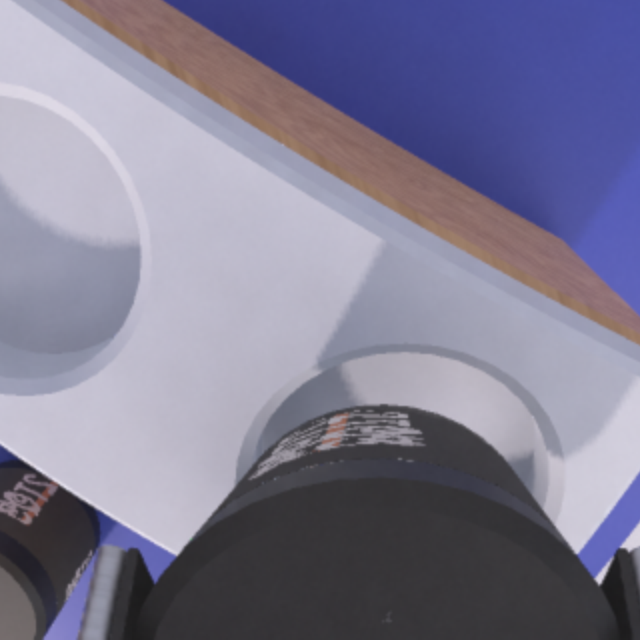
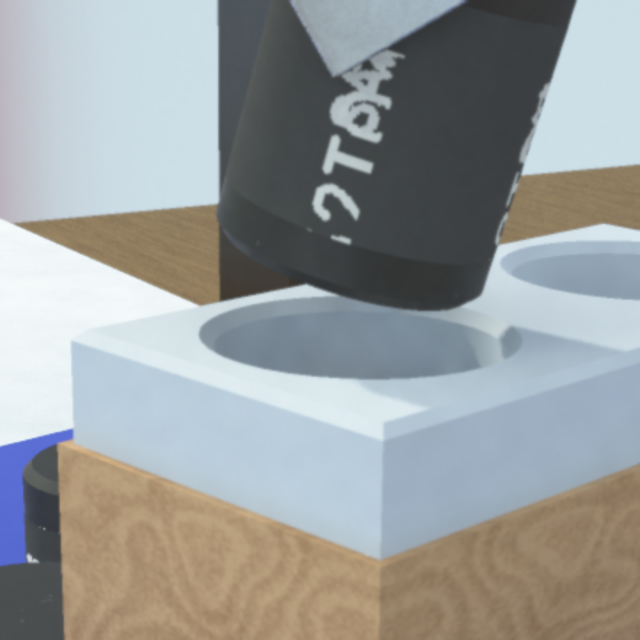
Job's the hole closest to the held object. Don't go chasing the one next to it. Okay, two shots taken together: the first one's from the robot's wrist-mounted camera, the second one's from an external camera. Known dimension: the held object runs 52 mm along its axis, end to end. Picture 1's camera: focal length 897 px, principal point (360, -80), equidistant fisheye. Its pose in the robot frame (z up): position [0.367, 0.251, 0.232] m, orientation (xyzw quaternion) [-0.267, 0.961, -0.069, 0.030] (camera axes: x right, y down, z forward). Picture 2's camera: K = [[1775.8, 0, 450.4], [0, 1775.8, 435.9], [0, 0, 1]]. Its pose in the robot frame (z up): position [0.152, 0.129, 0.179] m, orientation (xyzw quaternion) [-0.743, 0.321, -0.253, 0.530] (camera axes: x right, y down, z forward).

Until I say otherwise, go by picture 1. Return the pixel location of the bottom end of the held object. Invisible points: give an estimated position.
(381, 543)
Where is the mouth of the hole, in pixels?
(401, 492)
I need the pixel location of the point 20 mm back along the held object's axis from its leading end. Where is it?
(379, 588)
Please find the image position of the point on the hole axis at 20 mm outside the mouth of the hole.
(404, 563)
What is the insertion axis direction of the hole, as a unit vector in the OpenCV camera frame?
[0.02, 0.15, 0.99]
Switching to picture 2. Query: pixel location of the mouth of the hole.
(361, 334)
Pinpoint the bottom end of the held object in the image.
(347, 261)
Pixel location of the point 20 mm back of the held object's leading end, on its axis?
(385, 130)
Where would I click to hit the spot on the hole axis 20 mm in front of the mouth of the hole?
(364, 197)
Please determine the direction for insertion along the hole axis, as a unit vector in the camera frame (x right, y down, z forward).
[-0.03, 0.95, 0.31]
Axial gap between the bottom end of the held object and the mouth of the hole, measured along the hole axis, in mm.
9.9 mm
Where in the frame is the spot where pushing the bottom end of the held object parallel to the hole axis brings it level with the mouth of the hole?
(346, 327)
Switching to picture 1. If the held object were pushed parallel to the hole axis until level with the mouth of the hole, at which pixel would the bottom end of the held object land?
(381, 509)
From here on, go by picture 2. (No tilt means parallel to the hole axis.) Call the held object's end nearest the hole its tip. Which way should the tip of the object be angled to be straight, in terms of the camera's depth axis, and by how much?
Toward the camera, 3°
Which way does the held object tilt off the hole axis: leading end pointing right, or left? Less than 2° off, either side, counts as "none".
left
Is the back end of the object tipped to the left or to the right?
right
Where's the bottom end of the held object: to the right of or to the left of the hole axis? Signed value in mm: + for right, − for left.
-2.2
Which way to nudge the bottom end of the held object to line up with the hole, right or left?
right
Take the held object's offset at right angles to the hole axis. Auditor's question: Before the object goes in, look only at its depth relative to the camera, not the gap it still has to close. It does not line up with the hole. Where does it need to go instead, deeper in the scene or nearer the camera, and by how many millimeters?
Nearer the camera, 3.4 mm
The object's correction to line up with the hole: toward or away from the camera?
Toward
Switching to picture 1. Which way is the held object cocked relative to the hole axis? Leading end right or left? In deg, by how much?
0°
